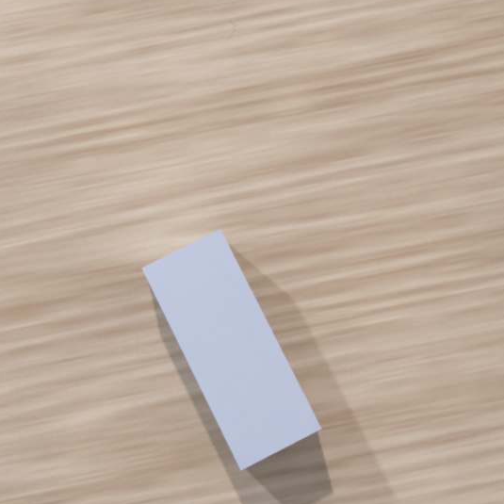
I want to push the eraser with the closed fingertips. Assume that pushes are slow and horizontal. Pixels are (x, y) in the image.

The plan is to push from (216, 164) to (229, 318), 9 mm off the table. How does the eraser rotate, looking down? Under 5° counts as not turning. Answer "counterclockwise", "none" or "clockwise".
none
